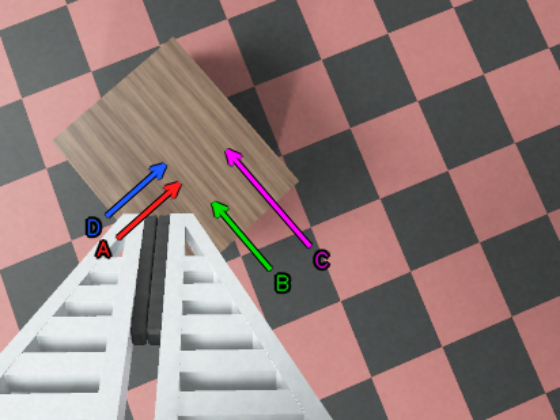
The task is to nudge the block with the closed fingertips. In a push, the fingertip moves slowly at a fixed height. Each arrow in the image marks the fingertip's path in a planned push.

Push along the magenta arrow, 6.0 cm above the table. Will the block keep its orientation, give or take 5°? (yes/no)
no
